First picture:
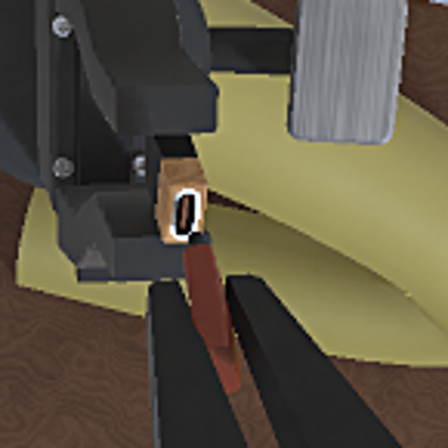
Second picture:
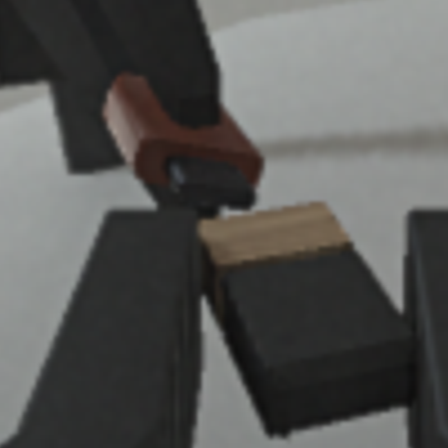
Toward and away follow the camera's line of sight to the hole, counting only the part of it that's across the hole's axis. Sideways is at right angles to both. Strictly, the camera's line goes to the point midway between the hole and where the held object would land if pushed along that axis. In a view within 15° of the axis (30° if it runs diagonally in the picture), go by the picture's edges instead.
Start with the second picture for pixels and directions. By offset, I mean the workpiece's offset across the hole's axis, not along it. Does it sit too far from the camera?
No.
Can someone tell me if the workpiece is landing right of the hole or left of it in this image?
It's landing left of it.
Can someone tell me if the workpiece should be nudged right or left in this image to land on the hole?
It should be nudged right.
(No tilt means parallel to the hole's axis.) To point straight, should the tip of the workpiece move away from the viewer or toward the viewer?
away
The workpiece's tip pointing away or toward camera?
toward
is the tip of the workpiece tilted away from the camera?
no
